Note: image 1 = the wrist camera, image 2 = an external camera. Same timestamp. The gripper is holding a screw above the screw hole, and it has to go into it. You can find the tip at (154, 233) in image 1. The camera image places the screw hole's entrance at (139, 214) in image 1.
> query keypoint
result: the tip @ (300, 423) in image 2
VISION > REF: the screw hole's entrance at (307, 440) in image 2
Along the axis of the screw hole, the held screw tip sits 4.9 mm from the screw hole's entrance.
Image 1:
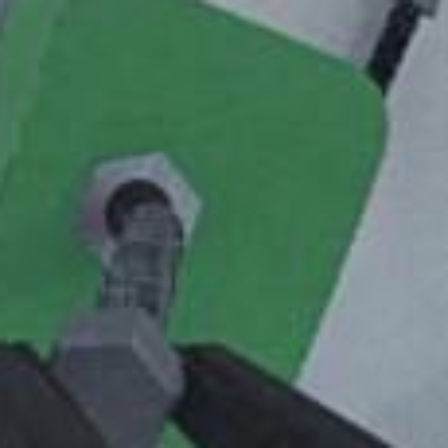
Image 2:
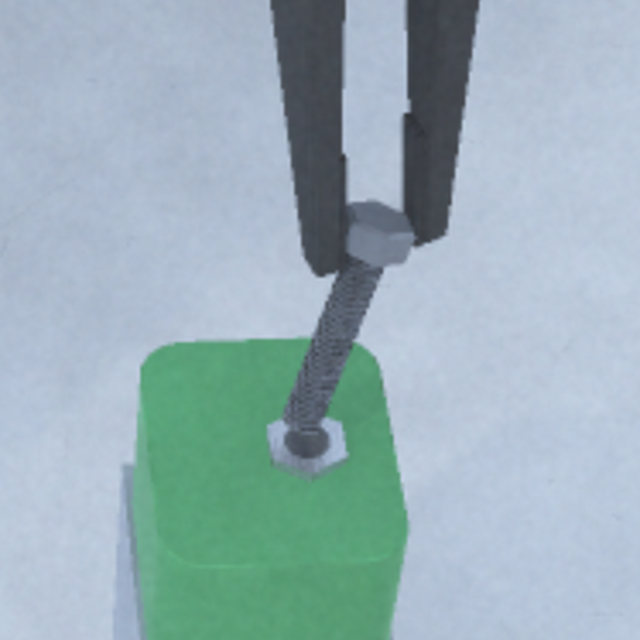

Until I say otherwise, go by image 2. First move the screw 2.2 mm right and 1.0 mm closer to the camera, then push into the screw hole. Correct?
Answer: No. Swing the screw's tail end 12° left and 18° closer to the camera, pivoting on its tip. Then make that move, and push it straight in.
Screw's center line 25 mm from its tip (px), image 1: (136, 293)
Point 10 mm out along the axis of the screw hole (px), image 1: (155, 226)
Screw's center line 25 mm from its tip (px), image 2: (334, 336)
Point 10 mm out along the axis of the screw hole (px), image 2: (310, 413)
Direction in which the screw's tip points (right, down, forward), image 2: [-0.29, 0.78, 0.55]
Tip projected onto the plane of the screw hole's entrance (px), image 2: (298, 436)
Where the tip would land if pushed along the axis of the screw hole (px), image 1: (146, 227)
